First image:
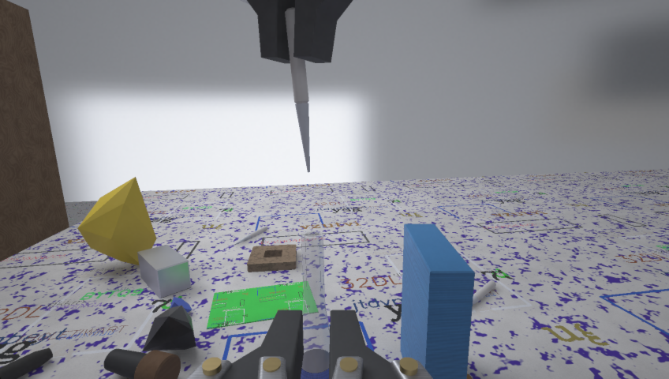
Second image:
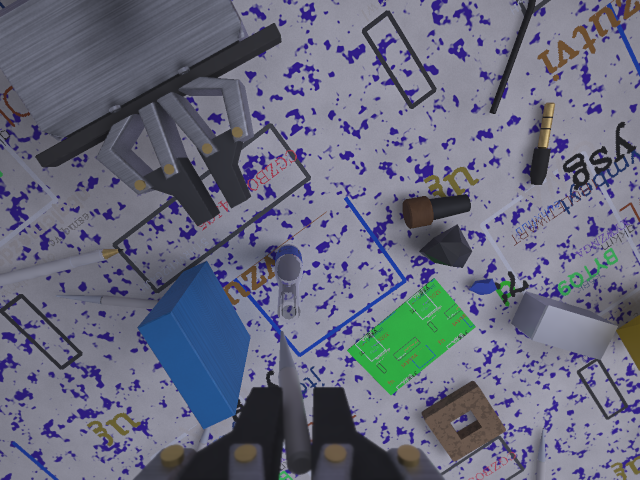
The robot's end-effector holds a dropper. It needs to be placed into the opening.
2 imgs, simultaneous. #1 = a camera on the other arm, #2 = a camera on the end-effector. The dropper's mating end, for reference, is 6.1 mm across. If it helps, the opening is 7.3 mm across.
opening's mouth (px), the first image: [312, 234]
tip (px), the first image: [308, 172]
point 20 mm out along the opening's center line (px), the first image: [311, 194]
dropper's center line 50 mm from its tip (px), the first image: [297, 57]
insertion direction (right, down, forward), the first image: [0.01, 0.98, 0.21]
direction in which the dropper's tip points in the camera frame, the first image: [0.09, 0.98, 0.17]
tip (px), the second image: [282, 332]
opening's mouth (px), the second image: [288, 312]
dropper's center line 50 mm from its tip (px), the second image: [293, 413]
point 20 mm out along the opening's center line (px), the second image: [288, 331]
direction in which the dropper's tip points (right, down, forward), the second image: [-0.15, -0.23, 0.96]
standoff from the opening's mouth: 32 mm
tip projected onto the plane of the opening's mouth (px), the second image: [283, 301]
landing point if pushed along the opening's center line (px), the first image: [310, 238]
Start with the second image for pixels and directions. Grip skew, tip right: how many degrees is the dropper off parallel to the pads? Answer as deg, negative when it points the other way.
-8.9
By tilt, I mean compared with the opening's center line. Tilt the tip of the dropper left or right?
Right
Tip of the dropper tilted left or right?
Left
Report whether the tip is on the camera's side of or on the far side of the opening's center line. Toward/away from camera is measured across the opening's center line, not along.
camera's side
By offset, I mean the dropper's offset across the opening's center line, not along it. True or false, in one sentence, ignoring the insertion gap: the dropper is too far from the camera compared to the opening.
False, it is not too far from the camera.
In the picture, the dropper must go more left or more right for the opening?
More right
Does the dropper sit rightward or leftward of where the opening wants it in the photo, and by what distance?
Leftward, 3 mm
